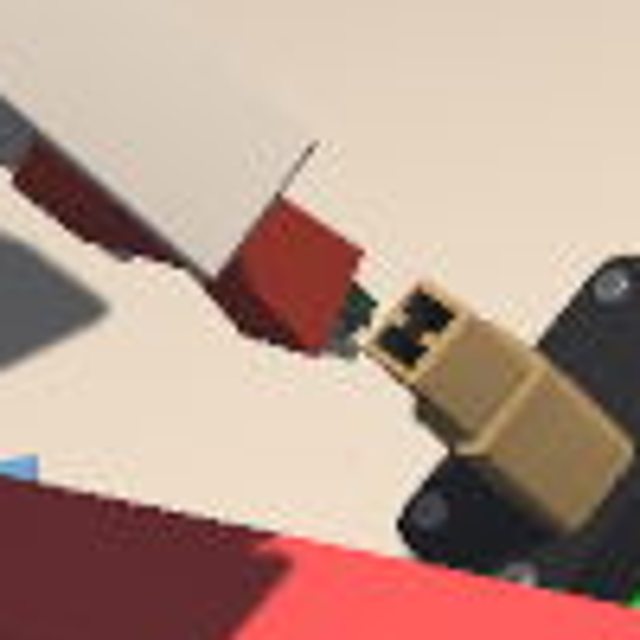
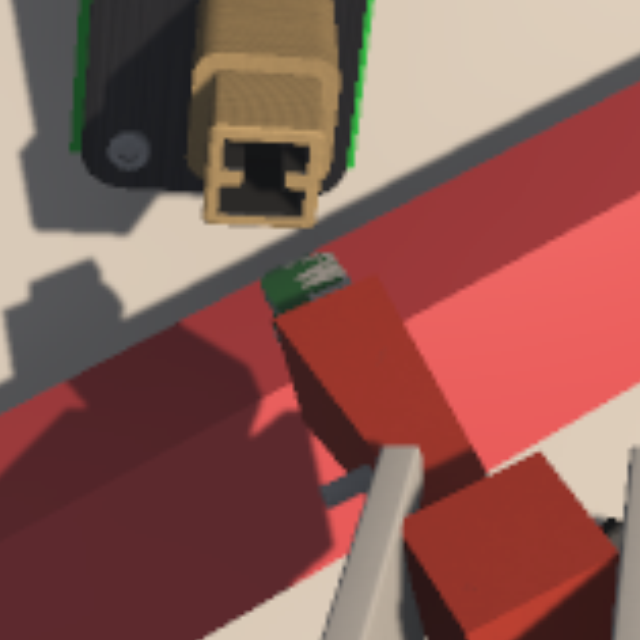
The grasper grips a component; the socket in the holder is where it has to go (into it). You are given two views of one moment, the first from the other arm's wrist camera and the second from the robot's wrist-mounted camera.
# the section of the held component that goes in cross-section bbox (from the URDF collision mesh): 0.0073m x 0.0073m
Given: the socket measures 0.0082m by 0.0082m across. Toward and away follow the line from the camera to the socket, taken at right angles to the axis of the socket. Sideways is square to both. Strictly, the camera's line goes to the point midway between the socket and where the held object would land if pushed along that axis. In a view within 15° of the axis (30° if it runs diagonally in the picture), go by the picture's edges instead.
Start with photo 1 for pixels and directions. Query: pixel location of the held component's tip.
(349, 334)

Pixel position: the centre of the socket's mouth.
(414, 328)

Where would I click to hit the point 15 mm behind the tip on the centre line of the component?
(295, 286)

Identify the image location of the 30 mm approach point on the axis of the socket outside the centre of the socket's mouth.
(259, 187)

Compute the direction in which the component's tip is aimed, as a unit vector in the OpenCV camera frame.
[0.35, 0.40, 0.85]

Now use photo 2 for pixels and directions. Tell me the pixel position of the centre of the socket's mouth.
(263, 179)

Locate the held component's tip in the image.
(291, 278)

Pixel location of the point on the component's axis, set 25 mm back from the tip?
(390, 422)

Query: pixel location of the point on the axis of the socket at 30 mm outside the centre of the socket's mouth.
(264, 339)

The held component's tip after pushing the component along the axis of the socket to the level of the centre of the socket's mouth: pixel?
(290, 230)

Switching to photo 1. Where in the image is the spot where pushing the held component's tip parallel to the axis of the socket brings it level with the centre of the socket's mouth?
(397, 377)

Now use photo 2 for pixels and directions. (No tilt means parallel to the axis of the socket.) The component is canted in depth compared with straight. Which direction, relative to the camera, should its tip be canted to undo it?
Away from the camera

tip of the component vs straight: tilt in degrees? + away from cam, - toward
-3°

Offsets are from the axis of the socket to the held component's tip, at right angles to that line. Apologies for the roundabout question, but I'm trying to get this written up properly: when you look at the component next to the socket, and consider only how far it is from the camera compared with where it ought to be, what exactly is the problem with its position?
It's too far from the camera

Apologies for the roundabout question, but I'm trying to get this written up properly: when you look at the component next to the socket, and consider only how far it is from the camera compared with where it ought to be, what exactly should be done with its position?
Move it closer to the camera

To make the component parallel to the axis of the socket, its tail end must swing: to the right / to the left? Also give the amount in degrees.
19° left

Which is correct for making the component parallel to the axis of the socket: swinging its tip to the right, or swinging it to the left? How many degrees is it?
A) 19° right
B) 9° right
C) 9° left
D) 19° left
A

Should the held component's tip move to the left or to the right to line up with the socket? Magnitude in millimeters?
2.6 mm left

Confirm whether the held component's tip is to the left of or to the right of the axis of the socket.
Right

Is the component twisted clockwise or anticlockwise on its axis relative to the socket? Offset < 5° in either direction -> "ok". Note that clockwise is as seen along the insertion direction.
Anticlockwise

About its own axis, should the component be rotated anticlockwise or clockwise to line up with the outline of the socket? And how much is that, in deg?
19° clockwise

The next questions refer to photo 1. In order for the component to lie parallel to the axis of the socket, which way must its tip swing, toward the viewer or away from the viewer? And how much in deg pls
19° toward

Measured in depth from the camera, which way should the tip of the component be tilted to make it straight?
Toward the camera
